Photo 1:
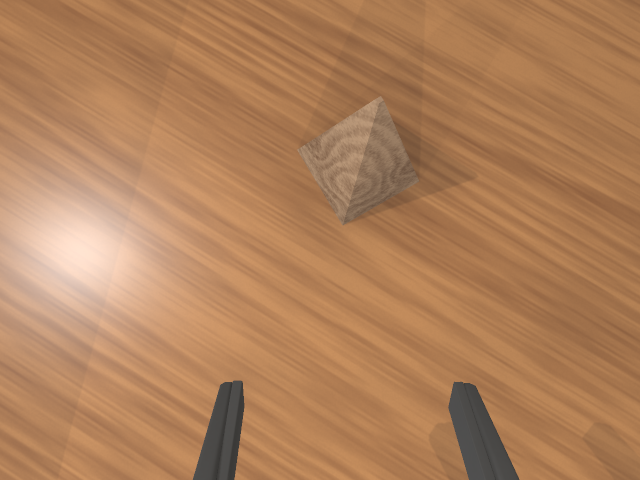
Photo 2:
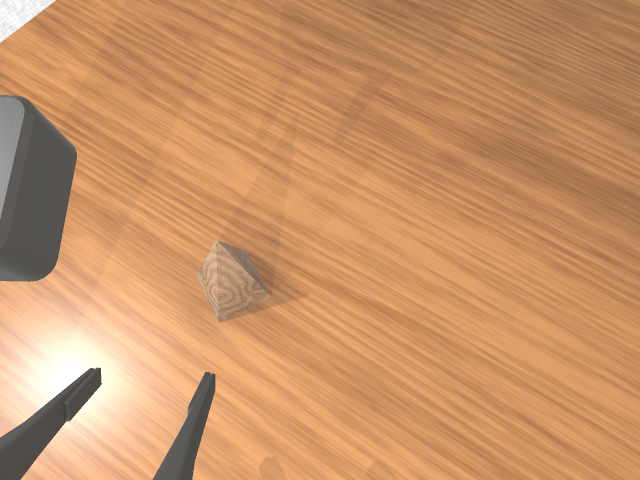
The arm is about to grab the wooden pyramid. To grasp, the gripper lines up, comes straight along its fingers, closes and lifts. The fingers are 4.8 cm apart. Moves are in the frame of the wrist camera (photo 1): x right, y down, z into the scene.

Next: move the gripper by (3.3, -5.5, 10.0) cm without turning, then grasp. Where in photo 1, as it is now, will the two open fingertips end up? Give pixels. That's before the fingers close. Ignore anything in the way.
(355, 194) and (468, 195)

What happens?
A finger hits the wooden pyramid on the way in.
